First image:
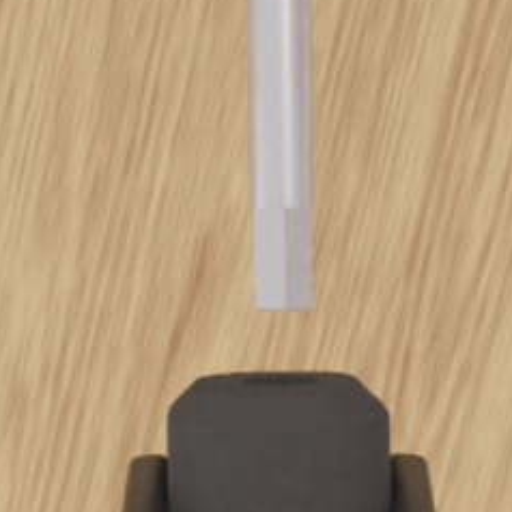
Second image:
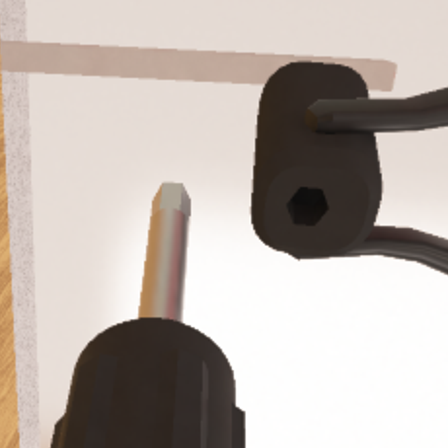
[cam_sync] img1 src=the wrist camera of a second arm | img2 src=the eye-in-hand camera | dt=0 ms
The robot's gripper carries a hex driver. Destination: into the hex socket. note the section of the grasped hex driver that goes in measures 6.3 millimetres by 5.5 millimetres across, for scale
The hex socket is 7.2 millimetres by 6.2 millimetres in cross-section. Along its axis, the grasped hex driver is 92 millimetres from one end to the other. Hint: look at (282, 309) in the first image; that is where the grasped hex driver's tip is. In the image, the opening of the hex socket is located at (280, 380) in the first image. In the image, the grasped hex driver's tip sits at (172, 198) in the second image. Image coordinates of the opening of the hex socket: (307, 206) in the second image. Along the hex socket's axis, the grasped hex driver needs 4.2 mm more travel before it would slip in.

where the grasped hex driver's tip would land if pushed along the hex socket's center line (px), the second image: (174, 187)
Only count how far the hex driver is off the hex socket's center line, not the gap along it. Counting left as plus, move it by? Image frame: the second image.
-22.3 mm
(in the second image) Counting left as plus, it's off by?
22.3 mm
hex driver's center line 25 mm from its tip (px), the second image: (164, 277)
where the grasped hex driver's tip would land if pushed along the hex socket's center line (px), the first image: (283, 352)
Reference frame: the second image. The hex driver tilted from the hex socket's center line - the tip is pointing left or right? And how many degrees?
3° left
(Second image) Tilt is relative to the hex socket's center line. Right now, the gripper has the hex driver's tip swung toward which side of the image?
Left
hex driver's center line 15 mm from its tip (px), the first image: (280, 153)
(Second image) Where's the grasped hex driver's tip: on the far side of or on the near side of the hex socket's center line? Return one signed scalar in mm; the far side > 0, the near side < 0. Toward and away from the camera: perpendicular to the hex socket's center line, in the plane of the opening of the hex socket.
-2.2
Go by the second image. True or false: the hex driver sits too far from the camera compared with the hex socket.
False
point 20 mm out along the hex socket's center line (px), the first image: (275, 137)
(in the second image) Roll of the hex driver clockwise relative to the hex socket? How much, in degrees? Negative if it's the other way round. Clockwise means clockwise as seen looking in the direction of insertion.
-2
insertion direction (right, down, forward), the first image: [0.02, 0.99, 0.12]
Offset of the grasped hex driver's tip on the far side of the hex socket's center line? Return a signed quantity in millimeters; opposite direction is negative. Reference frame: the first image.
22.4
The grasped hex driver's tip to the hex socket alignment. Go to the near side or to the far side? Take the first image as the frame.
near side
